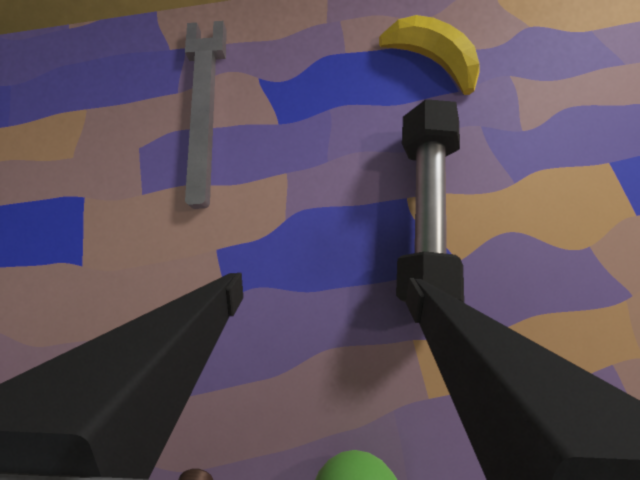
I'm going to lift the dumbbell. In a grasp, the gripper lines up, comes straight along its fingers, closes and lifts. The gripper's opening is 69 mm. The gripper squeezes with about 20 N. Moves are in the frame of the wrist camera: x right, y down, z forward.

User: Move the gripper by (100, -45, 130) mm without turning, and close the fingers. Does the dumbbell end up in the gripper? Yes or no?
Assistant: Yes
